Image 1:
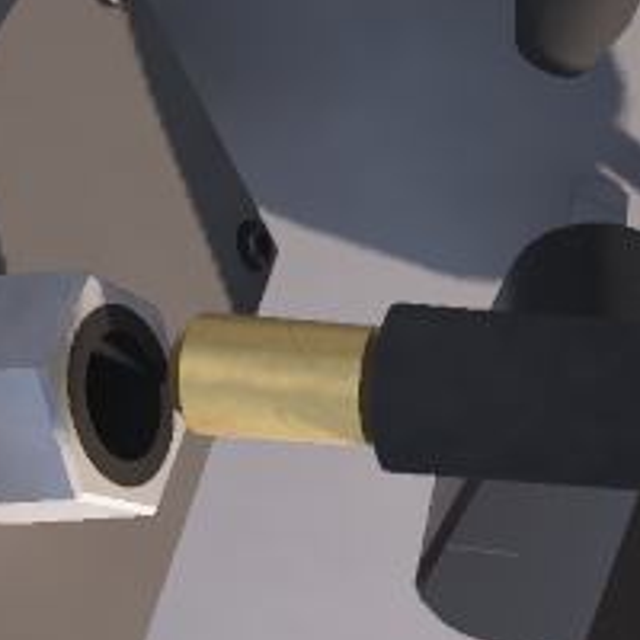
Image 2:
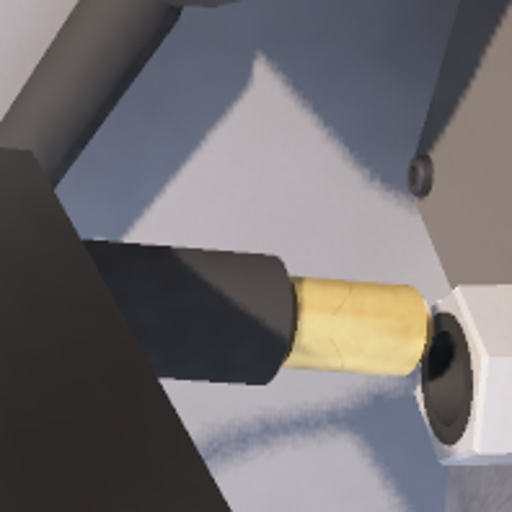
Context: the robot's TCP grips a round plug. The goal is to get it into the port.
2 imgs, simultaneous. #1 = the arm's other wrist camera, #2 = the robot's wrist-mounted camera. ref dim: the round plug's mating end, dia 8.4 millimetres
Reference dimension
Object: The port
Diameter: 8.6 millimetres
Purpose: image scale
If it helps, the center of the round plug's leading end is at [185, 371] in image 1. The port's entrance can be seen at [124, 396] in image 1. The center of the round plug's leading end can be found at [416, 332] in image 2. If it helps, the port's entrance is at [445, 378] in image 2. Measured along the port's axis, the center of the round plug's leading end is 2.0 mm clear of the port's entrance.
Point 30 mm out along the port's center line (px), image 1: [578, 365]
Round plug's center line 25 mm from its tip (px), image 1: [554, 400]
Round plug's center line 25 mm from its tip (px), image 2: [145, 310]
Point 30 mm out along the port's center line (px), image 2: [107, 385]
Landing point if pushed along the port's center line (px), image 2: [439, 331]
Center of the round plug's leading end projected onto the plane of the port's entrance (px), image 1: [156, 373]
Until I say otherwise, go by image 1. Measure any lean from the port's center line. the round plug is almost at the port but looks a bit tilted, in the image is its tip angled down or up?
its tip is angled up.
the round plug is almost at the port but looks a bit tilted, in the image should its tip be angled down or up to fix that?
its tip should be angled down.
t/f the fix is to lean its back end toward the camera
true
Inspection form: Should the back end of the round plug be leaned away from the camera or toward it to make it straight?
The back end should be leaned 6° toward the camera.
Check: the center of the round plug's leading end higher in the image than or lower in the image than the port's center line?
Higher
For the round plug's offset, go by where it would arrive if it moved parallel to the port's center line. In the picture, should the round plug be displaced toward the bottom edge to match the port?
Yes
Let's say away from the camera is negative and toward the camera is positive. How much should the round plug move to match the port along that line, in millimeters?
+4.2 mm
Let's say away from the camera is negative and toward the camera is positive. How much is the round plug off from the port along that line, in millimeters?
-4.2 mm
